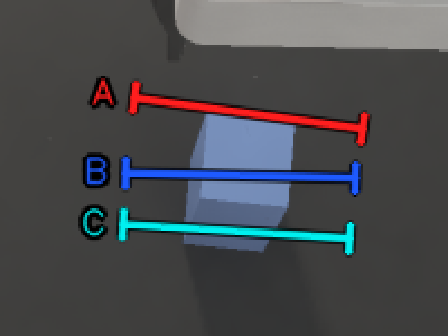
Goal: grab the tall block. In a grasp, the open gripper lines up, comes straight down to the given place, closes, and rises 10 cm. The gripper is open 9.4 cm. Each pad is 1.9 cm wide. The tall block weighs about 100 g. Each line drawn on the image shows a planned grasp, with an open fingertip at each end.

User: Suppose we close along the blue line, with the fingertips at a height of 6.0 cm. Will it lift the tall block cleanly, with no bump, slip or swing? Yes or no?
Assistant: Yes
